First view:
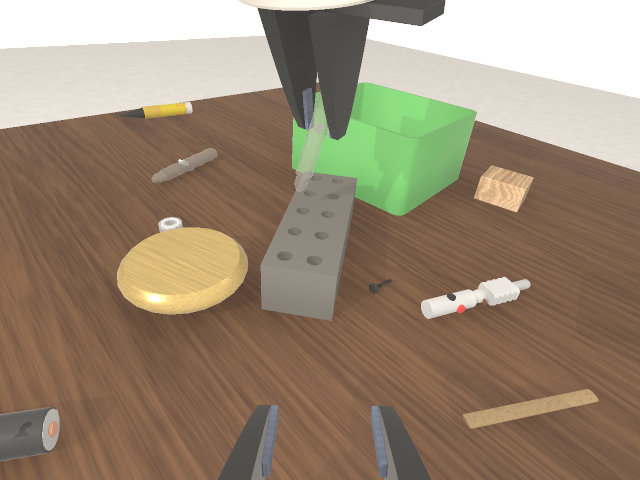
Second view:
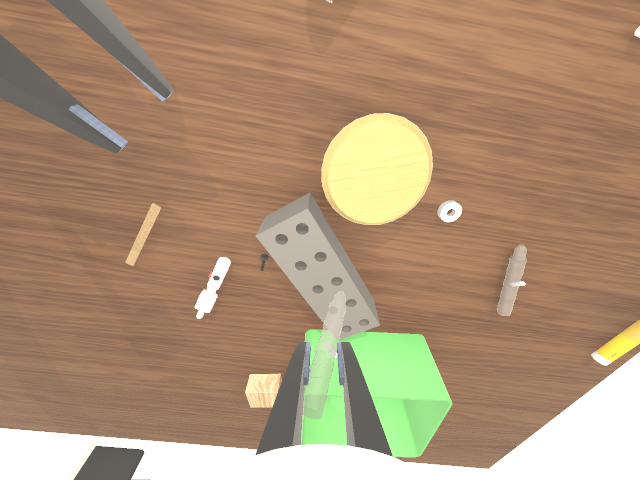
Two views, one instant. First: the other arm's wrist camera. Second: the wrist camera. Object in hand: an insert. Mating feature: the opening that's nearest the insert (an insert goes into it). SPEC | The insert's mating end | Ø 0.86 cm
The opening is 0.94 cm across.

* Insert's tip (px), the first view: (298,190)
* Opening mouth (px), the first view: (302,210)
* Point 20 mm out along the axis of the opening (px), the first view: (304,185)
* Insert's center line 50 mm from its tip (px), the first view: (319,124)
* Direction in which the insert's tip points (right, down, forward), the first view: [-0.28, 0.72, 0.63]
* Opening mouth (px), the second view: (336,281)
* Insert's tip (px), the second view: (341,292)
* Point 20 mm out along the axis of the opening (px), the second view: (338,298)
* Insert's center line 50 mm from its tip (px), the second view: (326,351)
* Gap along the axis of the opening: 16.3 mm
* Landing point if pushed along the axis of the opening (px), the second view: (340,279)
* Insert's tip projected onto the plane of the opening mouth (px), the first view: (298,210)

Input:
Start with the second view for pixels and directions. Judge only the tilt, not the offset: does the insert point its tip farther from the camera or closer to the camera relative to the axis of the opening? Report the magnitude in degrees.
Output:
Closer, 2°

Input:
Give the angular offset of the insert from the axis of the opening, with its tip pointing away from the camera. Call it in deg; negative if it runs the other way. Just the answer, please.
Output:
-2

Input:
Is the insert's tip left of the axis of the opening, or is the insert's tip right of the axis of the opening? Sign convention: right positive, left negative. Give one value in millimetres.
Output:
2.8

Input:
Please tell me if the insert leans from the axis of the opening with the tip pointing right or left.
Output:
Right

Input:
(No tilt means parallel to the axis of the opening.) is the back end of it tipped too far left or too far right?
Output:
left
